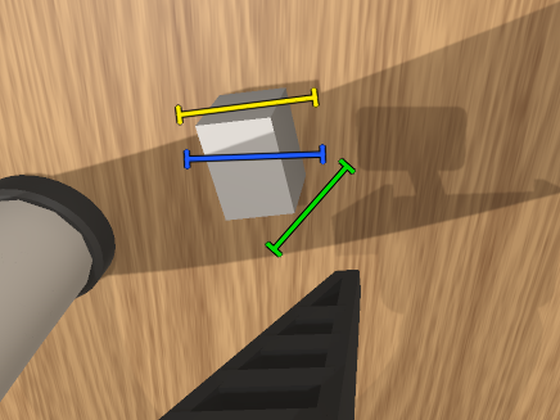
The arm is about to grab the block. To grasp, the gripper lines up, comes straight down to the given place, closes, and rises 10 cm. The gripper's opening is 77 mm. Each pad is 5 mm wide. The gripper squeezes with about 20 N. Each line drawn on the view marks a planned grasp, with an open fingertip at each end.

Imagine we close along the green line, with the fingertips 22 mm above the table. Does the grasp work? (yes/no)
no
